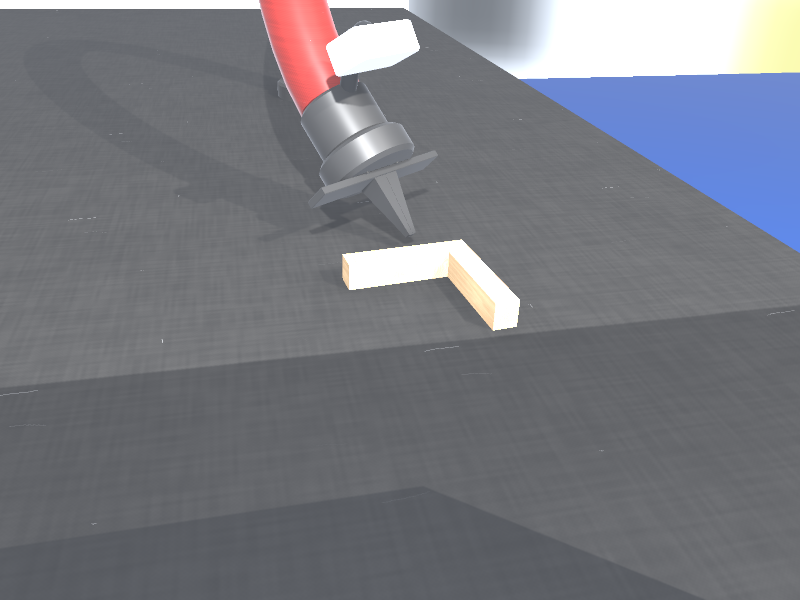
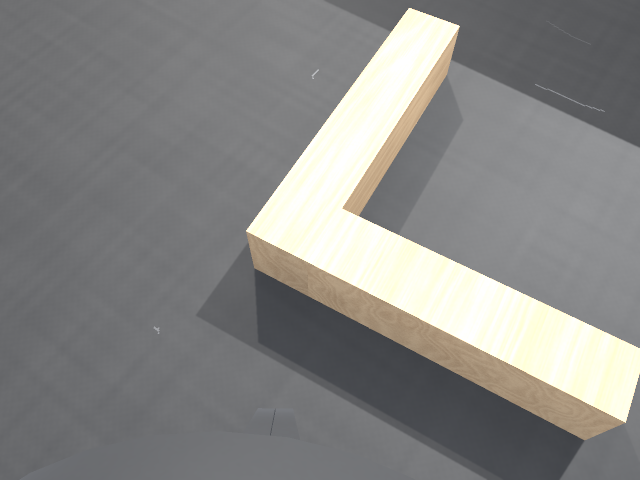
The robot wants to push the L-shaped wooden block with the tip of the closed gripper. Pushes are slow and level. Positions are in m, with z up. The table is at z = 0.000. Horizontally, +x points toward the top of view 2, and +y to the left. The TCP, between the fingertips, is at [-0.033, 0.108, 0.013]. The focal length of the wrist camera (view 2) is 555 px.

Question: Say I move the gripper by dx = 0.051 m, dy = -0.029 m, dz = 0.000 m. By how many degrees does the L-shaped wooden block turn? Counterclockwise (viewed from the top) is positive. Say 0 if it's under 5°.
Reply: 0

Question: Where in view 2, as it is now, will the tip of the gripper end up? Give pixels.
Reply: [392, 223]

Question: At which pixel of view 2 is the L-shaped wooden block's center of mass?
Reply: [401, 211]

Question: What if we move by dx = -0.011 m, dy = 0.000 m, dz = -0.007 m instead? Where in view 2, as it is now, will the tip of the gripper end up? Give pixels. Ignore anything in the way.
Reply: [276, 475]
